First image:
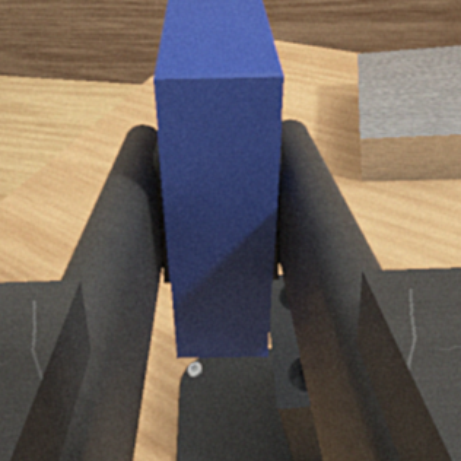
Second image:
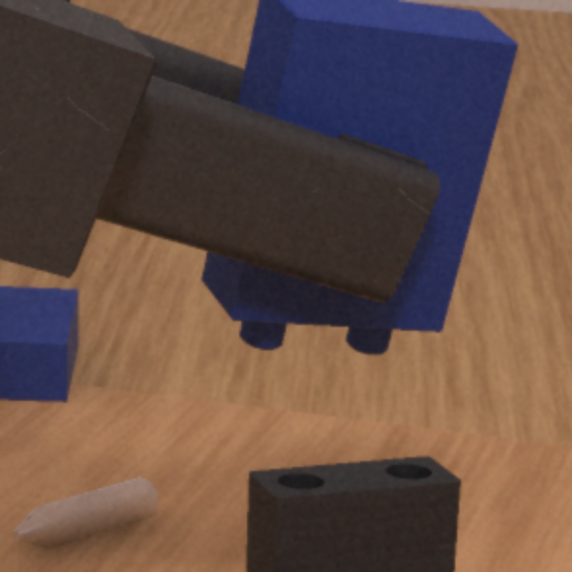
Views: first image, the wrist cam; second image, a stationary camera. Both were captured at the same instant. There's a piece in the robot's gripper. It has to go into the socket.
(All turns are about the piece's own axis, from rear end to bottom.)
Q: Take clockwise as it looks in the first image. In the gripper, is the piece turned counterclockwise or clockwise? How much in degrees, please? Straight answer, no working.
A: 0°
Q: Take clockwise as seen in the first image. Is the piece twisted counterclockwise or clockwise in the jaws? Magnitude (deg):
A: 0°
